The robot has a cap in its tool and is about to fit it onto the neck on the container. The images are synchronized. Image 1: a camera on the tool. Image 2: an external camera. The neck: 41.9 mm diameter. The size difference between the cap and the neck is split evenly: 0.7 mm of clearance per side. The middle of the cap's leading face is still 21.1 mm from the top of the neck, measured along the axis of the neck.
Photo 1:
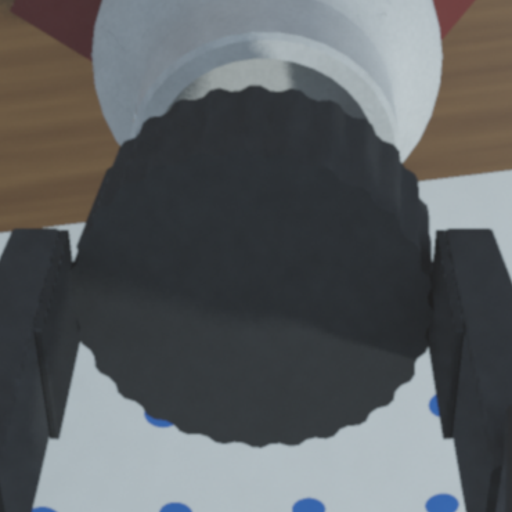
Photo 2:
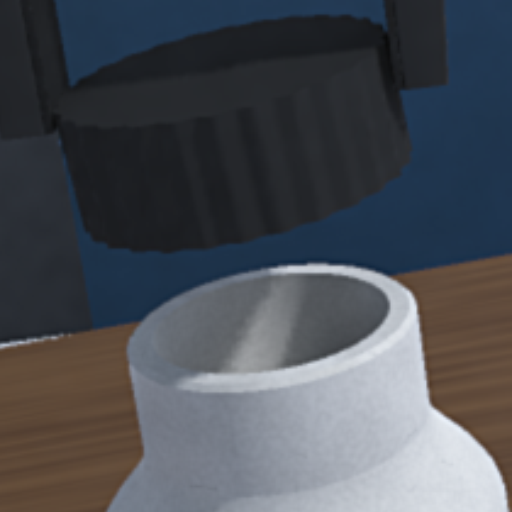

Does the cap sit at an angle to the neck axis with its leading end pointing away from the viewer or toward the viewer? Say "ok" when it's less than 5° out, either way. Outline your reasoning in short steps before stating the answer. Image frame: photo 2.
Leading end at (249, 184)
10 mm back along its center line: (233, 117)
If it were straight, that would be at (238, 116)
The difference has a component of 0.4 px away from the viewer
At about 2.08 px/mm, that's 0.4 / 2.08 = 0.2 mm
Its back end leans asin(0.2 / 10) = 1° that way, so its leading end points toward the viewer
Answer: ok
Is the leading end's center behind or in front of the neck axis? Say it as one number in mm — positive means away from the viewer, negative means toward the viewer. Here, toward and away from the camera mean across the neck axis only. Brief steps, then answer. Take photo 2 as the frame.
Photo 2: leading end at (249, 184), neck at (271, 320)
Photo 1: leading end at (262, 238), neck at (265, 162)
Let g be the gap along the axis, d the offset away from photo 2's camera, and s the offset to the right in photo 2
s ≈ -0.2 mm
In photo 2 it looks 19.3 mm out along the axis: 0.92 g + 0.39 d = 19.3
In photo 1 it looks 10.7 mm out along the axis: 0.49 g - 0.86 d - 0.11 s = 10.7
Solving: g = 21.1 mm, d = -0.4 mm
Answer: -0.4
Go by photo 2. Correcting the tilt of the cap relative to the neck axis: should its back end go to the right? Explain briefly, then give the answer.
Leading end at (249, 184)
10 mm back along its center line: (233, 117)
If it were straight, that would be at (238, 116)
The difference has a component of 5.7 px to the left
At about 7.23 px/mm, that's 5.7 / 7.23 = 0.8 mm
Its back end leans asin(0.8 / 10) = 5° that way, so its leading end points to the right
Answer: Yes
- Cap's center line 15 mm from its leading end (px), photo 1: (251, 301)
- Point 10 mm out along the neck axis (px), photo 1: (264, 195)
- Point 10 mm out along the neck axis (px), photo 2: (261, 256)
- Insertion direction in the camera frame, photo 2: [0.12, 0.96, 0.27]
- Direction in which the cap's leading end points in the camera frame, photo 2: [0.19, 0.95, 0.26]
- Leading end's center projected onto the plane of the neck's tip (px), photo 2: (270, 321)
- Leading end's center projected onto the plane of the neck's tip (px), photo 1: (264, 163)
